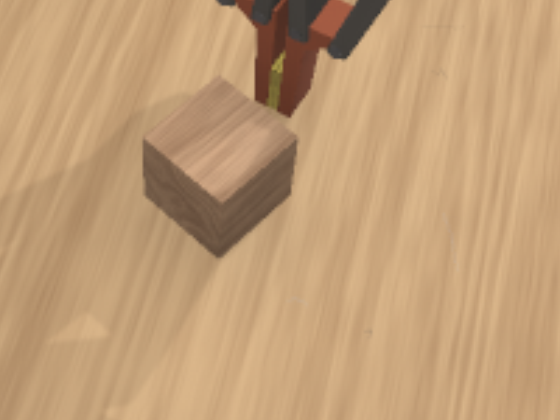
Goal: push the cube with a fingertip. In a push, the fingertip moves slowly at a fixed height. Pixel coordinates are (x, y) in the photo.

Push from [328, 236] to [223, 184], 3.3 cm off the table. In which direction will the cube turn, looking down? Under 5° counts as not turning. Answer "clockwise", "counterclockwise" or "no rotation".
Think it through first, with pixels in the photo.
In the photo, it goes mostly left.
The center of mass is at [218, 167]. Projected to the push's height, it's at [219, 144].
The push's line passes below the center of mass.
Pushing left, below the center of mass, turns it clockwise.
Answer: clockwise
